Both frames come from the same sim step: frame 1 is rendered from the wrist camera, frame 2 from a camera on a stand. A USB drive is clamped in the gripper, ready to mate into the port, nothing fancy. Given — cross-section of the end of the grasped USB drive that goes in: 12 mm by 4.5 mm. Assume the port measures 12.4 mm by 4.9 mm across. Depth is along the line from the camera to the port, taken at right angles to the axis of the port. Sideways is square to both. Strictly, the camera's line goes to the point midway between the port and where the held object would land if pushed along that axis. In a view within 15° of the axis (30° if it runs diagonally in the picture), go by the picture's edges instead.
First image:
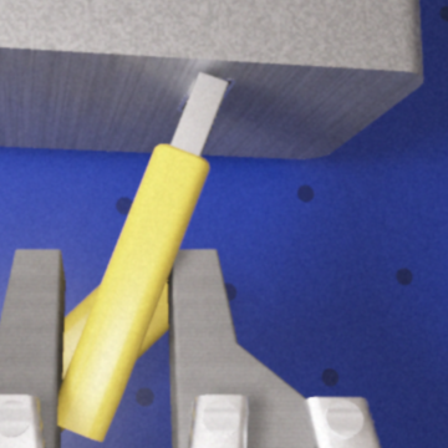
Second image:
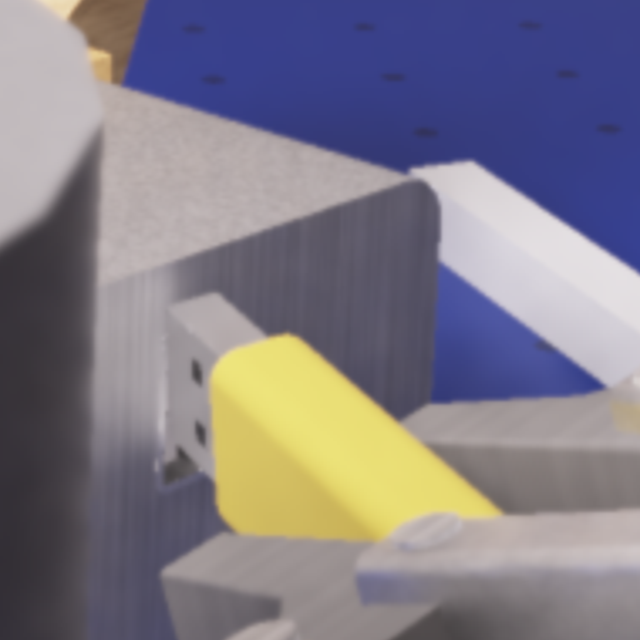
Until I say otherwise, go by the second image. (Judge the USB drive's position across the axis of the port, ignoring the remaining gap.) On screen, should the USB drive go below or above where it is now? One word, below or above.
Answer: below
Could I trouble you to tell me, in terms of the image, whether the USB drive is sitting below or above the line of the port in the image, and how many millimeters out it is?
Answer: Above, 2.9 mm
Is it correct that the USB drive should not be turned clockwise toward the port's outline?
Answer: No
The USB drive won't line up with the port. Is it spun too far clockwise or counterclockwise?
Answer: It's spun 8° too far counterclockwise.
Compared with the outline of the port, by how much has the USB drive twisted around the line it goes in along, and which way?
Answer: Anticlockwise, 8°.
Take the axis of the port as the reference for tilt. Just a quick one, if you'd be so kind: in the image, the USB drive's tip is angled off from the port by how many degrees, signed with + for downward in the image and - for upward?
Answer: -12°
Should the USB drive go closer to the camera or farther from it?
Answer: Farther
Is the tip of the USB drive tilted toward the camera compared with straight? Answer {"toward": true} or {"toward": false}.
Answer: {"toward": false}
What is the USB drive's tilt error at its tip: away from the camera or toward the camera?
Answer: The tip is off by 18° away from the camera.
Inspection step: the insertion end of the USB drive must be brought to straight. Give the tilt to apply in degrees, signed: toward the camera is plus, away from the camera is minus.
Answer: 18°
